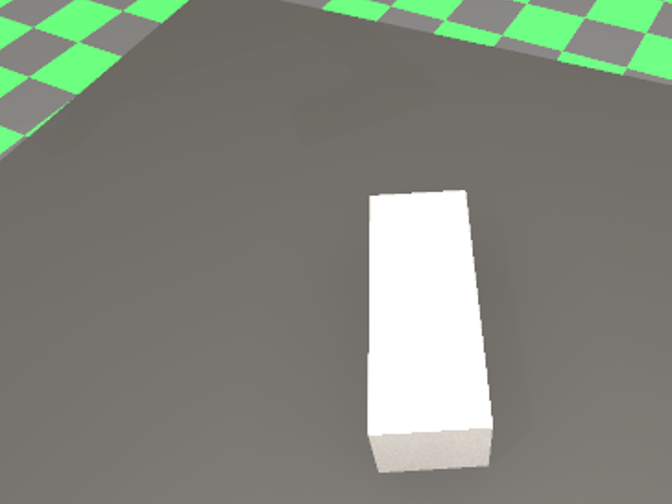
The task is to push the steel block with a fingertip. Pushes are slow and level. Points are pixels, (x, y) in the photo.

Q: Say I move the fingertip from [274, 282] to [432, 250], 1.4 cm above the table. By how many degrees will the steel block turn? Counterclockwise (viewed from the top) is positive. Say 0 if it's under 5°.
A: -29
